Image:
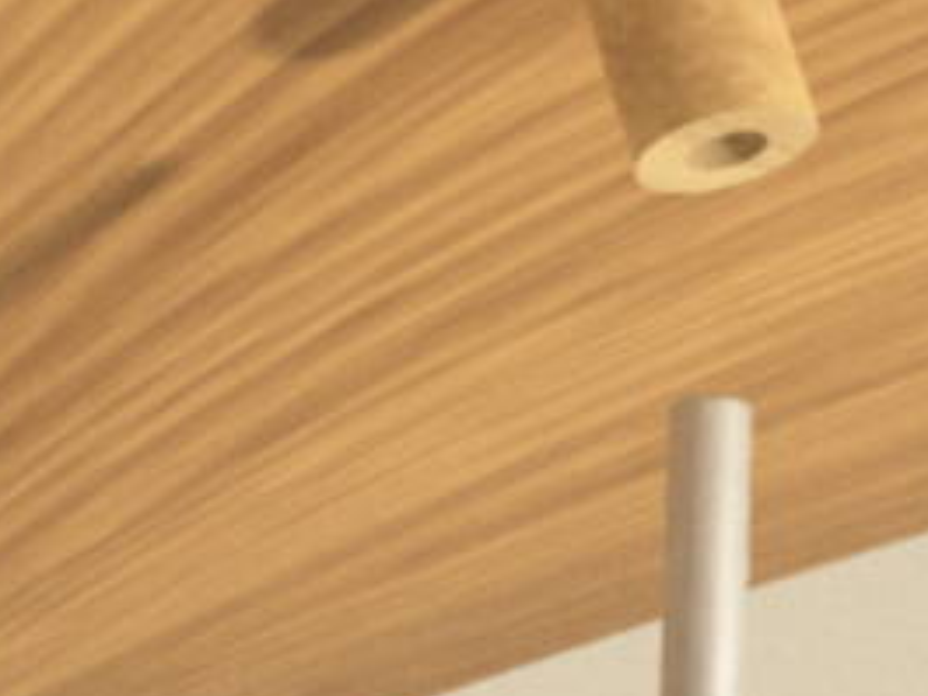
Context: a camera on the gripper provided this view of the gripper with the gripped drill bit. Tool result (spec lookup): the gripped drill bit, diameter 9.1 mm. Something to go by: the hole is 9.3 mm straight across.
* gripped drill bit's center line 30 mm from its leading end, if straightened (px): [784, 660]

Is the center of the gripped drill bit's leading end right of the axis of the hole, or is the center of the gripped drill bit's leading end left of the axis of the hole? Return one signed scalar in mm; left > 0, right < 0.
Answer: 9.4

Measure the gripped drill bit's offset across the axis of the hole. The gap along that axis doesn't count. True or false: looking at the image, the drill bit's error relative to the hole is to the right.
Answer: False
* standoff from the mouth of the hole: 24.4 mm

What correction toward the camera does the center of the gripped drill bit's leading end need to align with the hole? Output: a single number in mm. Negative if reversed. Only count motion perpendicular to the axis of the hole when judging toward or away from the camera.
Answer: 8.9
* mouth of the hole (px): [727, 151]
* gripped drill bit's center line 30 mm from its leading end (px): [702, 670]
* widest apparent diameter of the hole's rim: 87 px
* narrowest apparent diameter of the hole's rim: 33 px
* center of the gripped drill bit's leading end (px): [710, 400]

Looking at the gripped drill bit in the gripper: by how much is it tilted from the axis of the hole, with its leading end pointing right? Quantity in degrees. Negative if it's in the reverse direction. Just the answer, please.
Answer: 17
